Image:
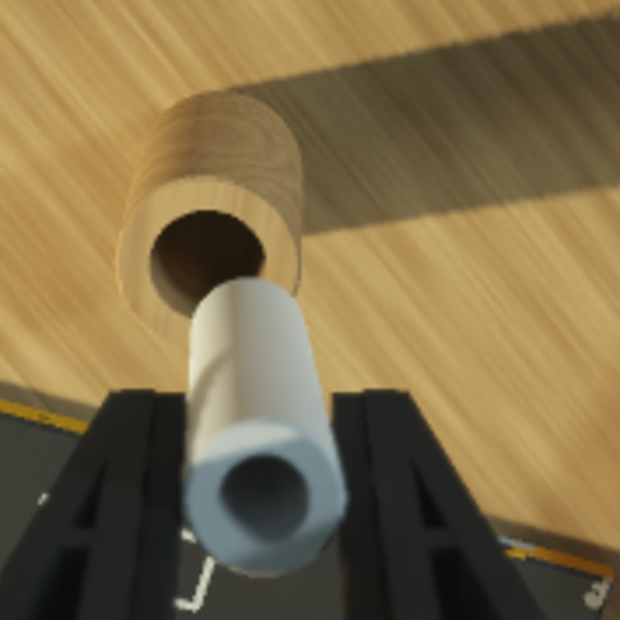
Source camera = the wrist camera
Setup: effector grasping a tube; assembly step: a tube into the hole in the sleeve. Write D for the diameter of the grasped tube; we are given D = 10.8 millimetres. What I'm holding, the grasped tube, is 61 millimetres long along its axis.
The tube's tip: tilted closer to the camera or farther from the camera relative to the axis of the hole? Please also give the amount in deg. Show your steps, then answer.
Tip at (248, 334)
50 mm back along its center line: (260, 460)
If it were straight, that would be at (230, 587)
The difference has a component of 123.2 px closer to the camera
At about 12.64 px/mm, that's 123.2 / 12.64 = 9.7 mm
Its tail end leans asin(9.7 / 50) = 11° that way, so its tip points farther from the camera
So: farther, 11°
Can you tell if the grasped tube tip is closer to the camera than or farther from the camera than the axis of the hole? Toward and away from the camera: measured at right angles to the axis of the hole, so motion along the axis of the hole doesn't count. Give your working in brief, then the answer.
Tip at (248, 334), hole at (207, 266)
Gap along the axis ≈ 7.6 mm
Pushed straight in, it lands at (250, 305)
Its miss has a component of 35.3 px farther from the camera
Scale that way ≈ 9.72 px/mm
Offset = 35.3 / 9.72 = 3.6 mm
So: farther
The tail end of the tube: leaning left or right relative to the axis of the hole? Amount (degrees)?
right, 1°
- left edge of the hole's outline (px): (149, 260)
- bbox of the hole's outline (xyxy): [148, 210, 266, 321]
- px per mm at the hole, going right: 10.4
